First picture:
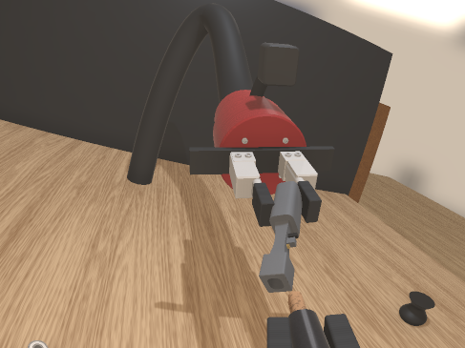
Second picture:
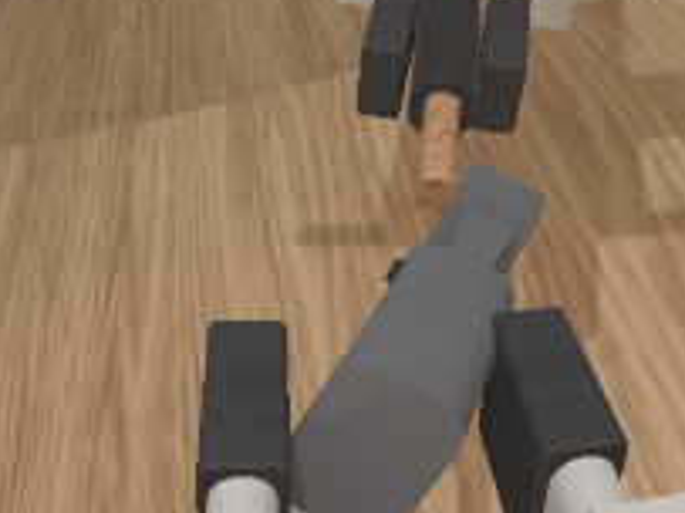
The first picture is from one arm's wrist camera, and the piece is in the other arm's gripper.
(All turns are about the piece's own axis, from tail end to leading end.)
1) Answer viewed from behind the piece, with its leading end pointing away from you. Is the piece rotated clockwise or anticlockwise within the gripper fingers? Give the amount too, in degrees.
Clockwise, 26°
